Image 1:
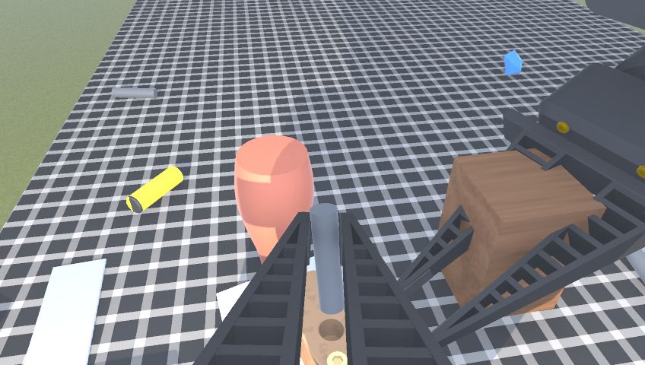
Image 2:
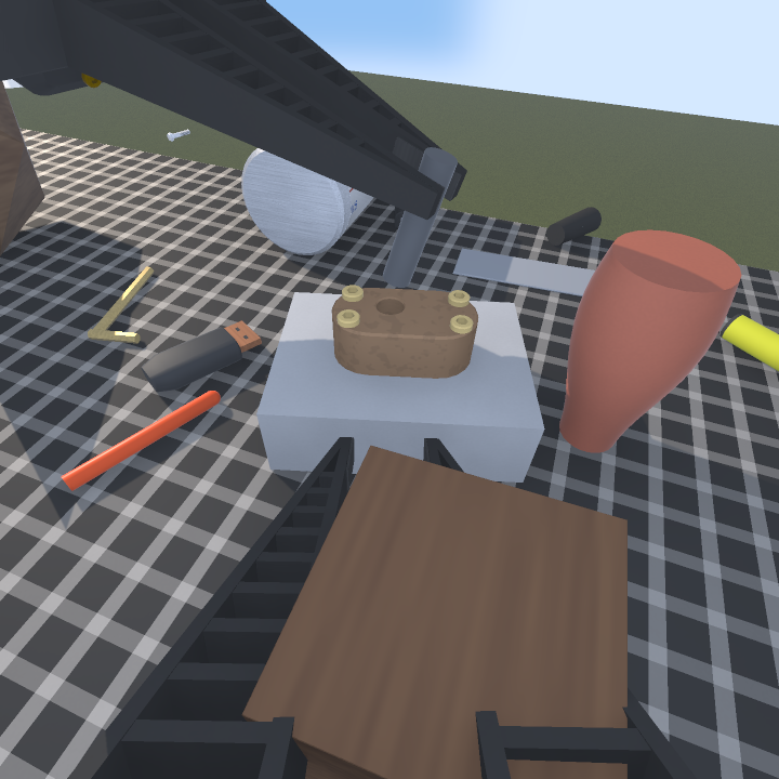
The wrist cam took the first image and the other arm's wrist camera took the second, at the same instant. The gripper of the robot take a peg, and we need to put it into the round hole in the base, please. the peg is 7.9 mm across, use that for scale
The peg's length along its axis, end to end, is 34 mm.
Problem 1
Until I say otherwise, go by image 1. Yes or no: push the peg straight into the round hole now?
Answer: No. Tilt the peg's rear end 6° to the right and 14° nearer to the camera, pivoting on its tip. Move the peg 1.6 mm nearer to the camera. Then guide it straight in.
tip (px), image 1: [332, 306]
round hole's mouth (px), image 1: [331, 328]
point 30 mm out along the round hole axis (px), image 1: [333, 266]
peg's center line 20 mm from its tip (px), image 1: [327, 251]
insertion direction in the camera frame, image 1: [-0.01, 0.79, 0.61]
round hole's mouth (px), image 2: [390, 305]
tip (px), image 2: [396, 278]
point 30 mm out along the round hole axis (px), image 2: [394, 204]
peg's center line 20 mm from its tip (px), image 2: [420, 212]
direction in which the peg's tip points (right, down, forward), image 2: [-0.28, 0.62, 0.73]
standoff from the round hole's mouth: 9.6 mm
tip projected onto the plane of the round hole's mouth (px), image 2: [394, 307]
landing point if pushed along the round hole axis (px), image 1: [331, 324]
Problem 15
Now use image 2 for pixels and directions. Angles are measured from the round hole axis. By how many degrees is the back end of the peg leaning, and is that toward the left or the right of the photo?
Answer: 15°, toward the right.
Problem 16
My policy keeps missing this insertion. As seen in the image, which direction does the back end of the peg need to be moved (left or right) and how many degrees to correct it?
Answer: Left, 15 degrees
